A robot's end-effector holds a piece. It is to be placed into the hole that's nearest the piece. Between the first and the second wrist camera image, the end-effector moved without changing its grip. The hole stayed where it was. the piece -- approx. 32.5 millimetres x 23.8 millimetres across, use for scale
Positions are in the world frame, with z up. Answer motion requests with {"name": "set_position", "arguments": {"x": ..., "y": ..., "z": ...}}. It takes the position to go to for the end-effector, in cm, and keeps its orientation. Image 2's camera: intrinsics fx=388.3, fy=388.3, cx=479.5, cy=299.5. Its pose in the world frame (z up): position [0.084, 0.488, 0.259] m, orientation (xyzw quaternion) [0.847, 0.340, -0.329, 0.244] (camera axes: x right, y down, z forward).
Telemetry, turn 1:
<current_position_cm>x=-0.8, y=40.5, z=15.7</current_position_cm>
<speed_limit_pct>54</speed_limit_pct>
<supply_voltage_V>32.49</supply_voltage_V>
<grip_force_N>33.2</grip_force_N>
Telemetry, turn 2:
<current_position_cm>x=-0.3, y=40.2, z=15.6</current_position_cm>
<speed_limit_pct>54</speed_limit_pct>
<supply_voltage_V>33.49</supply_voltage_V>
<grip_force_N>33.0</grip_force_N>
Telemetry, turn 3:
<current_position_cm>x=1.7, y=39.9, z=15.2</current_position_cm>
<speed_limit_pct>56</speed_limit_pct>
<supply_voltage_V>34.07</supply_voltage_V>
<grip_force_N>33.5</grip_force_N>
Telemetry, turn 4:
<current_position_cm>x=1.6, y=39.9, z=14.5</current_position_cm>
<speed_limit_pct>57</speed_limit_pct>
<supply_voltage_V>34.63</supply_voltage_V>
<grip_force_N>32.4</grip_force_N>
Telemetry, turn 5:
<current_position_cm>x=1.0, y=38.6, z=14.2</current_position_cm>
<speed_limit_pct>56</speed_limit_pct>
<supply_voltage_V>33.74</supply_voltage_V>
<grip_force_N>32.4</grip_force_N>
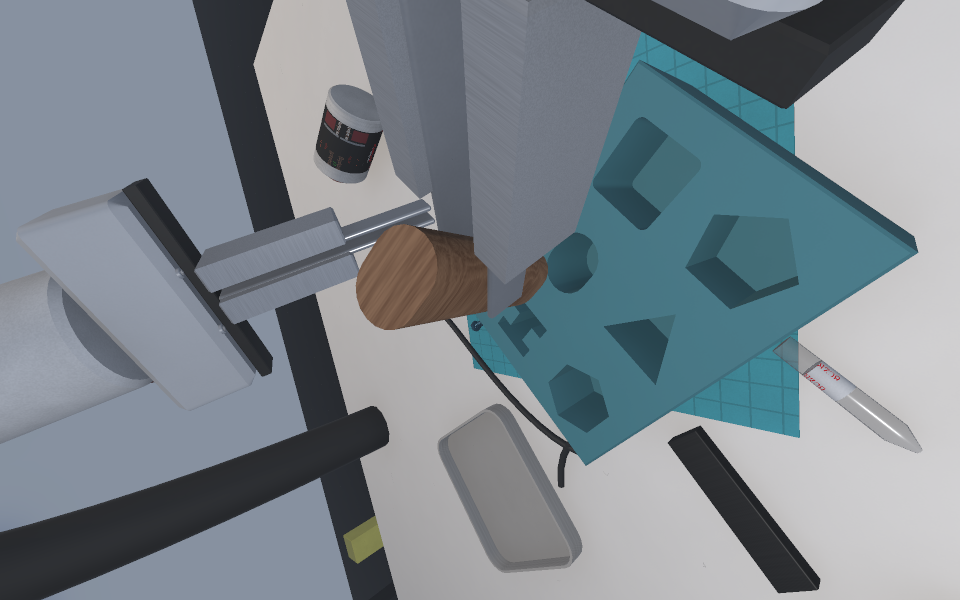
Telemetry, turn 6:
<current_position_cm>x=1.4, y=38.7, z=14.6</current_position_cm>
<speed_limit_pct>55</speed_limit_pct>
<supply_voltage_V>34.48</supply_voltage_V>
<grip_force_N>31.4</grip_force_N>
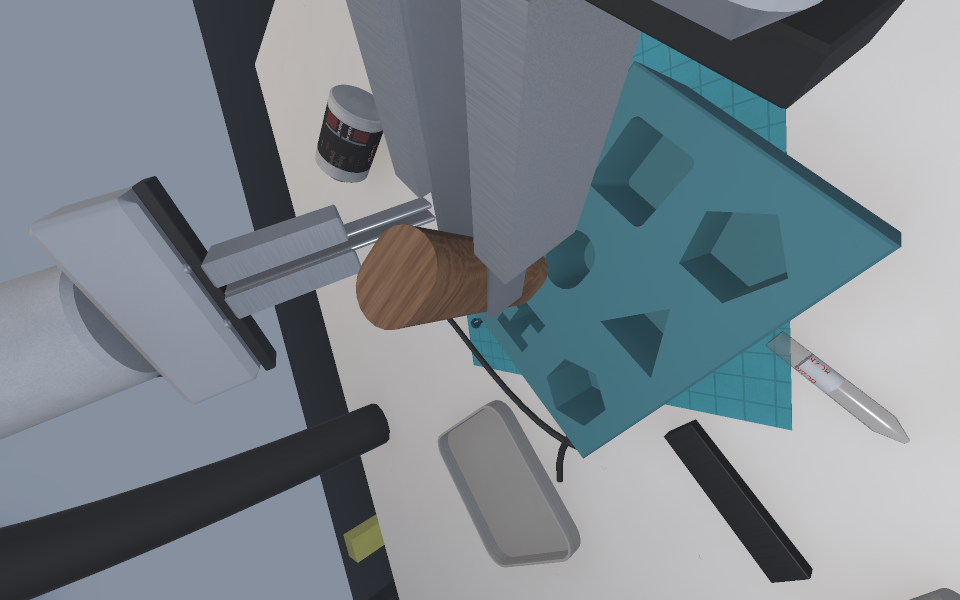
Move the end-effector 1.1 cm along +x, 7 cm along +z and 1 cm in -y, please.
{"name": "set_position", "arguments": {"x": 2.5, "y": 37.7, "z": 21.6}}
